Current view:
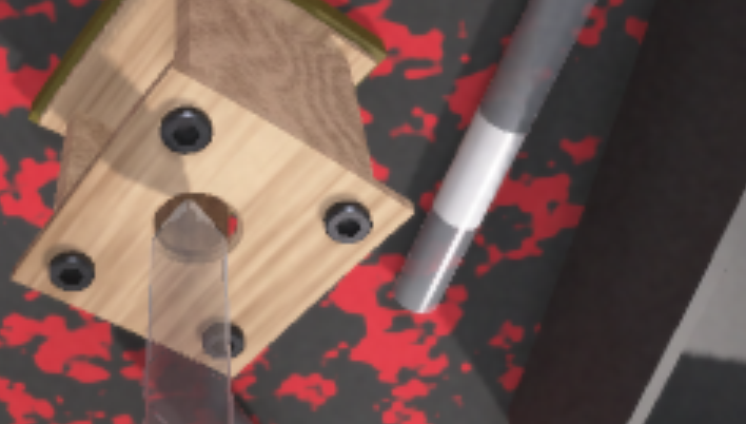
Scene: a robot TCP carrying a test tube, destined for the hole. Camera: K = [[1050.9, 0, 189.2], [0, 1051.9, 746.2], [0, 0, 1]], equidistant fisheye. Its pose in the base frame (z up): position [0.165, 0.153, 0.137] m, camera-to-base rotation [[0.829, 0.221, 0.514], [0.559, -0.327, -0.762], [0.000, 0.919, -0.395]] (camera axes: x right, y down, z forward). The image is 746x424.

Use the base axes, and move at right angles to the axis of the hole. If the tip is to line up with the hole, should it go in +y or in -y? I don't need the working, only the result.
-y
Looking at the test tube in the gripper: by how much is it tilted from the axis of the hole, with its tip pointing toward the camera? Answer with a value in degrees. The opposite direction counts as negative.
0.0
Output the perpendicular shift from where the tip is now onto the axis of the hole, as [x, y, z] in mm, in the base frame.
[2.9, -3.0, 0.0]
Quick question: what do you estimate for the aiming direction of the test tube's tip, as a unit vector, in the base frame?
[0.00, 0.00, -1.00]
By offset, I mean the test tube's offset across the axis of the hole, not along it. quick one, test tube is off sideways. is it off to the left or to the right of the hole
to the left
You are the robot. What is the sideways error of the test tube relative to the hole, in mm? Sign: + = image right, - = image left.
-1 mm
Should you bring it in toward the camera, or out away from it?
Out away from it
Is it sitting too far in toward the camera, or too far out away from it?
Too far in toward the camera
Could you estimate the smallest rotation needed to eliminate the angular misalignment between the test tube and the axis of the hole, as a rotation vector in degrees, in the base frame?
[0, 0, 0]
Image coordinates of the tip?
(188, 207)
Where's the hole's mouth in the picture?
(195, 229)
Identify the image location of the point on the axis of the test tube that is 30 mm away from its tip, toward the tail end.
(188, 399)
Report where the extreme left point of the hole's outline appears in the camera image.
(152, 229)
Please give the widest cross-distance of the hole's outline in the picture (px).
85 px
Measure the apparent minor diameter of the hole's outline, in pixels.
64 px
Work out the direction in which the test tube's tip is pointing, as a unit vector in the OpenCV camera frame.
[0.00, -0.92, 0.39]
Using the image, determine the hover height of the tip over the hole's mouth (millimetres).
1 mm
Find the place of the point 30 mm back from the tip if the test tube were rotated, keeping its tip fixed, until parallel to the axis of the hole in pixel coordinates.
(188, 399)
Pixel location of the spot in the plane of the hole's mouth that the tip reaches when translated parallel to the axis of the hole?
(188, 201)
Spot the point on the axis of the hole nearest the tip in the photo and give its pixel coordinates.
(195, 234)
